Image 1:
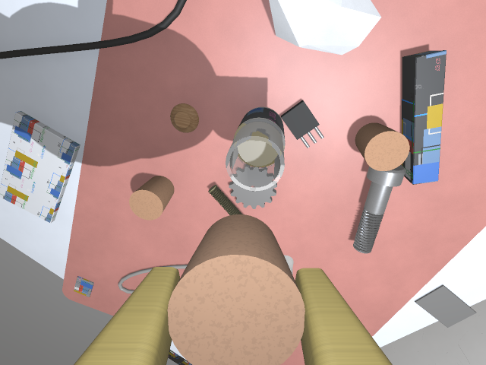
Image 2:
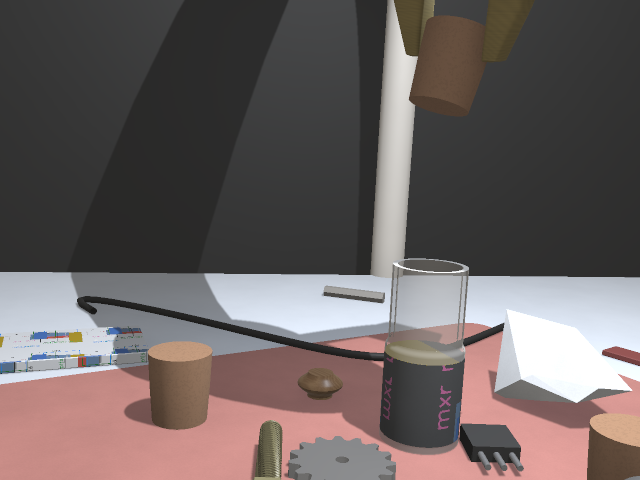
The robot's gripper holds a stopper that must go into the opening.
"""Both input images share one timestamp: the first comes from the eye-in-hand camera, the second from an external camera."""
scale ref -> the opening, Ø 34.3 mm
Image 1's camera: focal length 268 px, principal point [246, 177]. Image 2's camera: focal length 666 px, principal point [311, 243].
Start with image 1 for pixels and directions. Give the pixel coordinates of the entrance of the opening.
[254, 164]
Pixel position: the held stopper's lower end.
[239, 251]
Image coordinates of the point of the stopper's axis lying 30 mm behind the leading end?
[237, 296]
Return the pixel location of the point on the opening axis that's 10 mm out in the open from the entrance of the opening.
[253, 170]
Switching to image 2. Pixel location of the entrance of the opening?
[430, 265]
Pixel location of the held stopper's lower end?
[438, 106]
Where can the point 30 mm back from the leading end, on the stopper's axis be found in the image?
[454, 49]
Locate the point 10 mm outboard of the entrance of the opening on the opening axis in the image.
[432, 246]
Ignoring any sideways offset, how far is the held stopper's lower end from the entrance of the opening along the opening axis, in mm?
82.3 mm
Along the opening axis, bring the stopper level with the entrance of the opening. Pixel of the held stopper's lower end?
[426, 266]
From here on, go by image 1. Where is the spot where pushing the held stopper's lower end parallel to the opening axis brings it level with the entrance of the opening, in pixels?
[254, 170]
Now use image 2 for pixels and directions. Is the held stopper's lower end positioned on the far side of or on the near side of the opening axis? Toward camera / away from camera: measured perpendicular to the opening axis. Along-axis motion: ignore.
Near side
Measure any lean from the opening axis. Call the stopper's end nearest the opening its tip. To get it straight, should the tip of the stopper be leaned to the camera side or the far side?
Lean it 10.7° to the far side.
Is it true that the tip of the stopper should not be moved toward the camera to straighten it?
Yes
